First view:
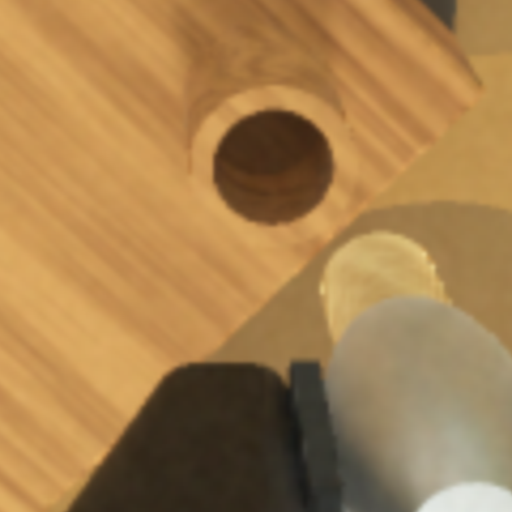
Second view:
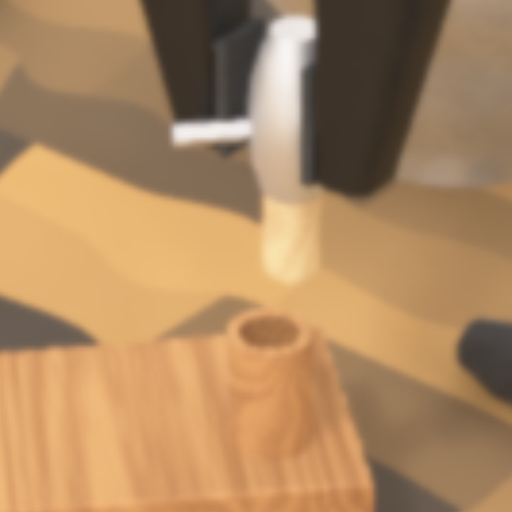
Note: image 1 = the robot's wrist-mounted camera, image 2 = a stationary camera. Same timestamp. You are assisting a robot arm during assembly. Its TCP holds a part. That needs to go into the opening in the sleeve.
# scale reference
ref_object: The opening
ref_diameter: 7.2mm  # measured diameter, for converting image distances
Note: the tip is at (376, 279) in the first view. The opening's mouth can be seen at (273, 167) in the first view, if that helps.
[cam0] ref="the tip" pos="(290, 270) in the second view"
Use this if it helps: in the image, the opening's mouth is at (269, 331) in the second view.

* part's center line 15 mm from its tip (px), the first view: (415, 388)
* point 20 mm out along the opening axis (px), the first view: (298, 288)
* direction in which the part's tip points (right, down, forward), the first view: [-0.03, -0.36, 0.93]
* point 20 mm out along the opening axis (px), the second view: (268, 185)
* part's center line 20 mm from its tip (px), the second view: (293, 118)
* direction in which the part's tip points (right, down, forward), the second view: [0.09, 0.85, 0.52]
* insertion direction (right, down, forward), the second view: [0.10, 0.86, 0.50]
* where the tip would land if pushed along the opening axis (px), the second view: (290, 356)
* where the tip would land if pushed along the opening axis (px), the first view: (355, 209)
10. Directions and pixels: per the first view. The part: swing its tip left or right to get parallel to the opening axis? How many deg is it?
1° right
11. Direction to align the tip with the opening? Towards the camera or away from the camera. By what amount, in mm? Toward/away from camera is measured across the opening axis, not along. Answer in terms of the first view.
3.8 mm towards
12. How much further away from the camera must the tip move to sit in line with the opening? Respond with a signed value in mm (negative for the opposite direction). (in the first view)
-3.8
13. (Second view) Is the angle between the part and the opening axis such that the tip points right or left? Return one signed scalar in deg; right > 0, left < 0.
-1
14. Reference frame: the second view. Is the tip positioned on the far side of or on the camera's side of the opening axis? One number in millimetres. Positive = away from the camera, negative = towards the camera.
-5.0
